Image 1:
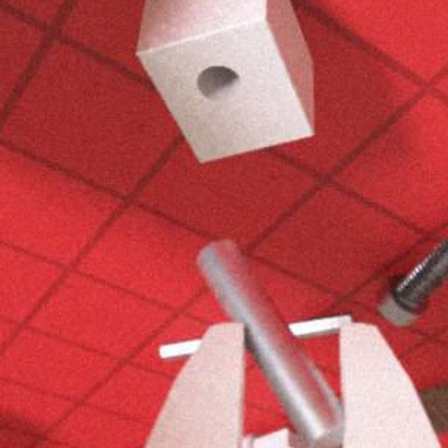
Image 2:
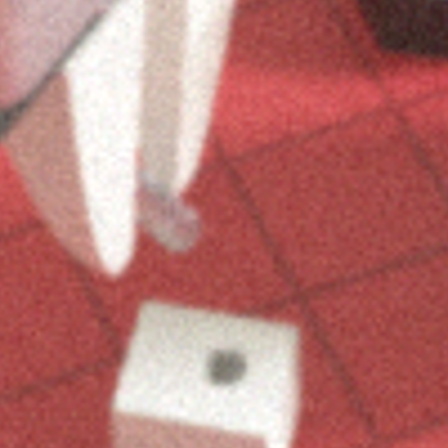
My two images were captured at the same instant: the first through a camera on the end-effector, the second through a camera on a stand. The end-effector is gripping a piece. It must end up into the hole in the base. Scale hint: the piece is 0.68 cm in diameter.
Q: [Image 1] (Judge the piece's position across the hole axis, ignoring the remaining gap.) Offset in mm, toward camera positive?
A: -6.8 mm
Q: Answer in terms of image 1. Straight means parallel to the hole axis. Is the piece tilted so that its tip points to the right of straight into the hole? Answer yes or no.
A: no
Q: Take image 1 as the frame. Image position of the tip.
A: (216, 254)
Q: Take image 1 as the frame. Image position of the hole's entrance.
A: (219, 84)
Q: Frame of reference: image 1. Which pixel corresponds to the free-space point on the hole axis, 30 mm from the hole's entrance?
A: (208, 220)
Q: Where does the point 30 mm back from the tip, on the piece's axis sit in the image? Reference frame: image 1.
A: (315, 413)
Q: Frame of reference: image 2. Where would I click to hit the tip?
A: (180, 229)
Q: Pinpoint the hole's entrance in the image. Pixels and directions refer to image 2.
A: (225, 367)
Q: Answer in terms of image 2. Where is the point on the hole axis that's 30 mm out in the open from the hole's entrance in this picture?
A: (220, 247)
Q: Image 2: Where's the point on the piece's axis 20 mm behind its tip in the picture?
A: (140, 197)
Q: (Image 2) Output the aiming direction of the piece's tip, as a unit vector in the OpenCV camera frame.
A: [0.33, 0.41, 0.85]
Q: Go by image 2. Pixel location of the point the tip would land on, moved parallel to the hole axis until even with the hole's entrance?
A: (185, 352)
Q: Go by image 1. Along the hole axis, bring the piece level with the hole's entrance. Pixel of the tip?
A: (226, 116)
